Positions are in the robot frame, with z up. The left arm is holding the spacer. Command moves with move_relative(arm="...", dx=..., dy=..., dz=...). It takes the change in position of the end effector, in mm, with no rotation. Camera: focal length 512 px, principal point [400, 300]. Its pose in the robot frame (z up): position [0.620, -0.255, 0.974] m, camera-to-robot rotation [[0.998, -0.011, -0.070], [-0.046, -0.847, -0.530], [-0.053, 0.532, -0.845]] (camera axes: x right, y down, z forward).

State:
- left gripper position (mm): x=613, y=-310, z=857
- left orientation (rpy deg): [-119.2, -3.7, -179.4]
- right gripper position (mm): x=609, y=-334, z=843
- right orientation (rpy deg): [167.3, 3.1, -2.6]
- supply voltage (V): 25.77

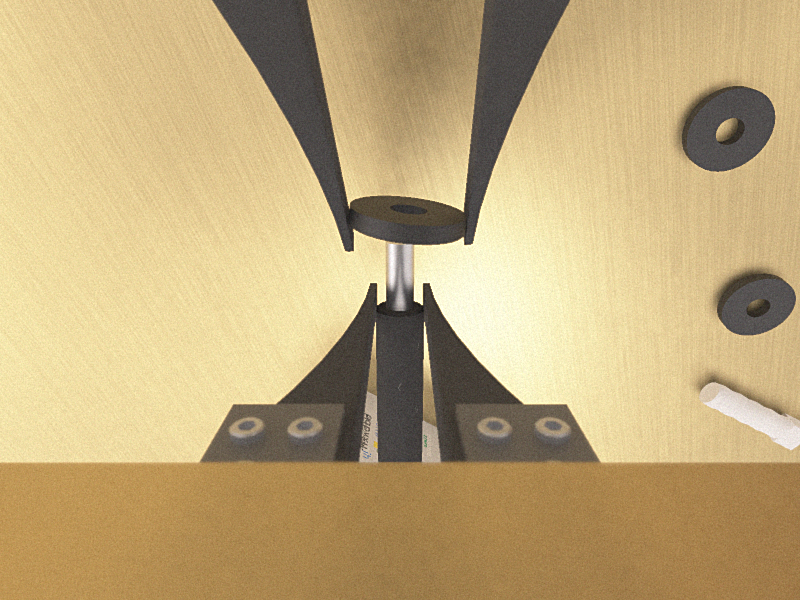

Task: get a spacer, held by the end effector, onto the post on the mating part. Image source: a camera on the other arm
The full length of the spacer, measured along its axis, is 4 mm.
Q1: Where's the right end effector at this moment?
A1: x=609, y=-334, z=843
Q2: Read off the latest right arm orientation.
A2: [167.3, 3.1, -2.6]
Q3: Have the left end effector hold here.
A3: move_relative(arm="left", dx=0, dy=0, dz=0)
